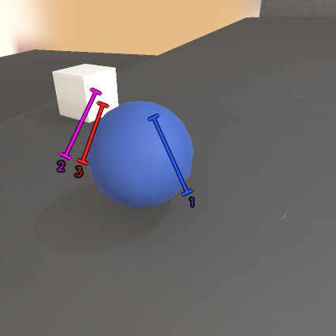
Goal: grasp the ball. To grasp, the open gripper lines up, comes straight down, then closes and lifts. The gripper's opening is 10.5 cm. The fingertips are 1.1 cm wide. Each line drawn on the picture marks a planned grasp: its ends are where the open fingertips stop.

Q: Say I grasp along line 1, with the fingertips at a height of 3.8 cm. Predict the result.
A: It's held firmly, and lifts cleanly.
